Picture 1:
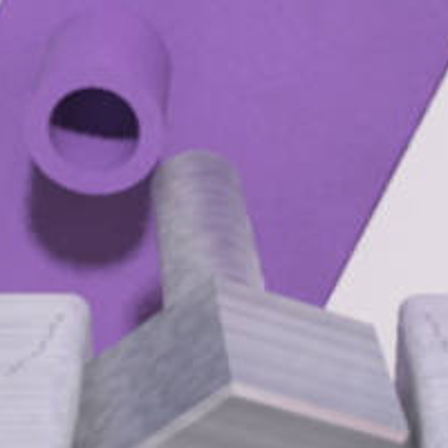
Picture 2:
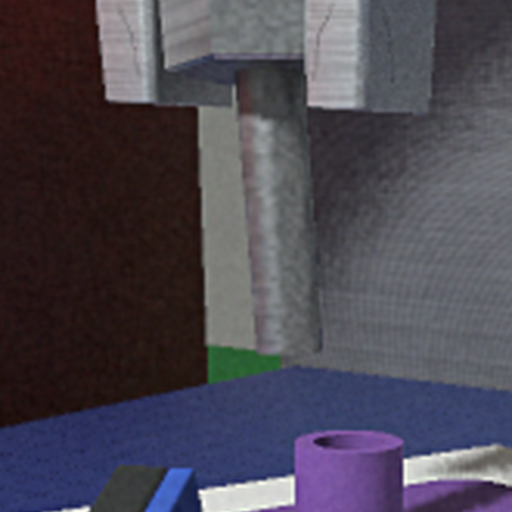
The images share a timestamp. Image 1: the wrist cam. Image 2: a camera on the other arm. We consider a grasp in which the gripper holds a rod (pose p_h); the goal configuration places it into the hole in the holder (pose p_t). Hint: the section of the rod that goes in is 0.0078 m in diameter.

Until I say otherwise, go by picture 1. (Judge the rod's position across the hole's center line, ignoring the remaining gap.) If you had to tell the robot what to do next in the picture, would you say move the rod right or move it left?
I'd say move it left.
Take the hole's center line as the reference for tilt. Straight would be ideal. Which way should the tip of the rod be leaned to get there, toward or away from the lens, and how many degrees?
Away from the lens, 2°
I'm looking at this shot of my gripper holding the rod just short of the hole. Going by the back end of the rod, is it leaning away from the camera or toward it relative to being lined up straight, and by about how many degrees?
Away from the camera, 2°
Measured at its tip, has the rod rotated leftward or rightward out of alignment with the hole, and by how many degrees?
Leftward, 6°
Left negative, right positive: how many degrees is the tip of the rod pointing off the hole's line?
-6°
